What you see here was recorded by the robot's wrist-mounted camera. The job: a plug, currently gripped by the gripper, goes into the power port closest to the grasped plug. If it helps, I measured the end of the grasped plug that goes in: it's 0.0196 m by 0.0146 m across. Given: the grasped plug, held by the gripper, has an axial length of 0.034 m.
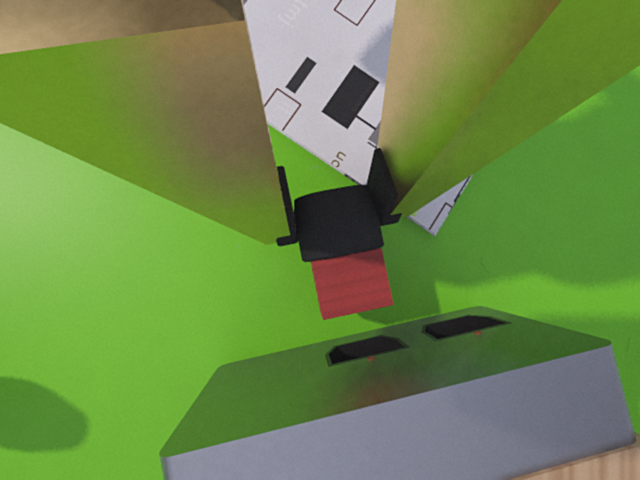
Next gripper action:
It's lined up and straight, so guide it straight in.

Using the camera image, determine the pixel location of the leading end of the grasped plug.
[354, 308]

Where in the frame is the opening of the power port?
[363, 348]

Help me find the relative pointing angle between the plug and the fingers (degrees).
69

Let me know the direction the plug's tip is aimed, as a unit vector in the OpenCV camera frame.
[0.19, 0.98, -0.06]

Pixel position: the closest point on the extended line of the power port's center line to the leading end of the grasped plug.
[354, 308]

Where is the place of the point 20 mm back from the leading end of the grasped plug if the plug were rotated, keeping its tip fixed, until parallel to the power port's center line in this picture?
[339, 241]

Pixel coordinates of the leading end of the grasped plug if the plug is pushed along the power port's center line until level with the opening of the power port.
[362, 348]
